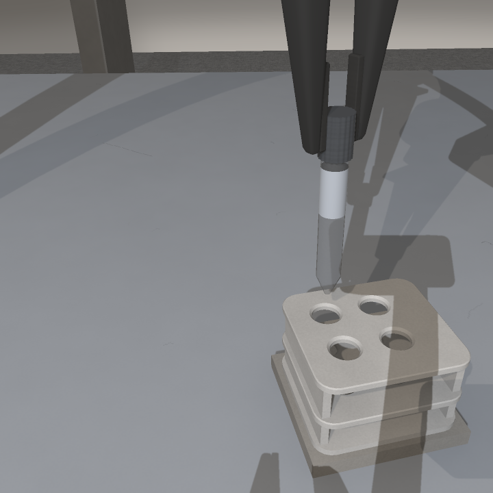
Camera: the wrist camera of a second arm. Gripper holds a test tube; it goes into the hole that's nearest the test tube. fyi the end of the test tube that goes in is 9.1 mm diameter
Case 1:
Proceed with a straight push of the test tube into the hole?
Yes. It's lined up and straight, so guide it straight in.
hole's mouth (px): [326, 313]
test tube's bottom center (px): [327, 292]
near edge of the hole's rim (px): [325, 322]
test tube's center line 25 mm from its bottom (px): [330, 236]
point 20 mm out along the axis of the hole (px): [328, 270]
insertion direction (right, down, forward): [0.03, 0.85, 0.53]
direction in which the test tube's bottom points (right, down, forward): [0.03, 0.85, 0.53]
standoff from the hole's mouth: 9.9 mm
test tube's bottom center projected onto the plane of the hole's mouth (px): [325, 313]
